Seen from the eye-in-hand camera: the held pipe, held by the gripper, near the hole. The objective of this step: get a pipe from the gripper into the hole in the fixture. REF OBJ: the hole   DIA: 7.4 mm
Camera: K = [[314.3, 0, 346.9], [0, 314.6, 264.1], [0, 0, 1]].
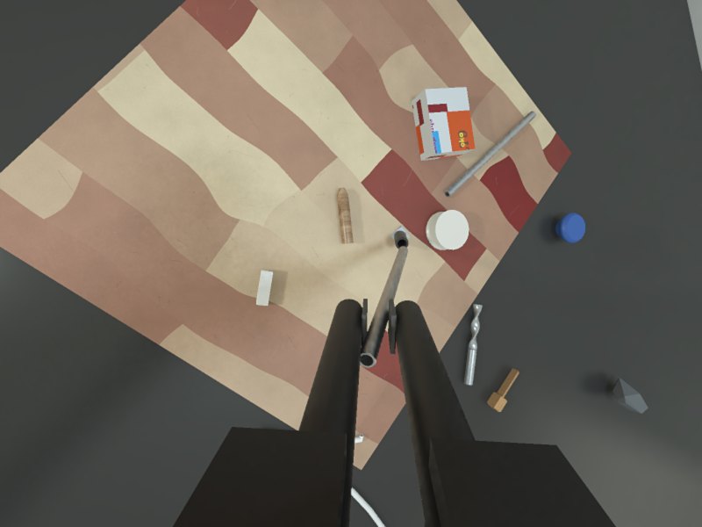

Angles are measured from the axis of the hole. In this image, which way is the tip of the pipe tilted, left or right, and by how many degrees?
Right, 10.5 degrees
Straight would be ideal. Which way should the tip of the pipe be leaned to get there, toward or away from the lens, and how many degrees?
Toward the lens, 3.6°
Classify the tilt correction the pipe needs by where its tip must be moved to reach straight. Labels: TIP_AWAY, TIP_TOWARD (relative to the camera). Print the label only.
TIP_TOWARD
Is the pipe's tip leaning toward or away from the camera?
It's leaning away from the camera.
